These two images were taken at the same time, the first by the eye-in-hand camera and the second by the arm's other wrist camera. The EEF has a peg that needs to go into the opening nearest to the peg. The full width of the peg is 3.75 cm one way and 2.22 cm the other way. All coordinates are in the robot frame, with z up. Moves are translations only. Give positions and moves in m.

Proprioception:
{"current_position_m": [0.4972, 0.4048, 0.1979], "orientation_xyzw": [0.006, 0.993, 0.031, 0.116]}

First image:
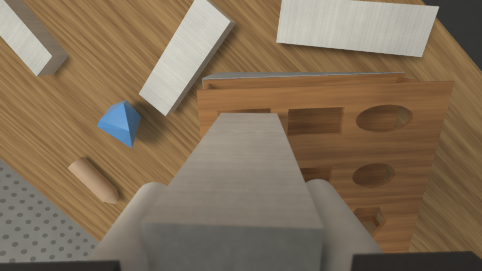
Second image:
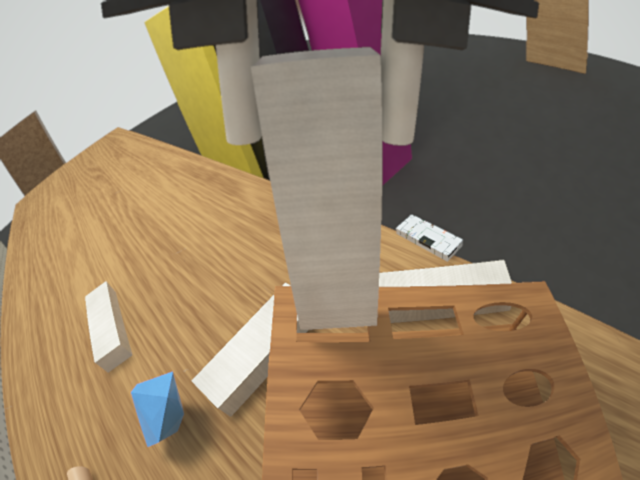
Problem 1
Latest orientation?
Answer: [0.006, 0.993, 0.031, 0.116]
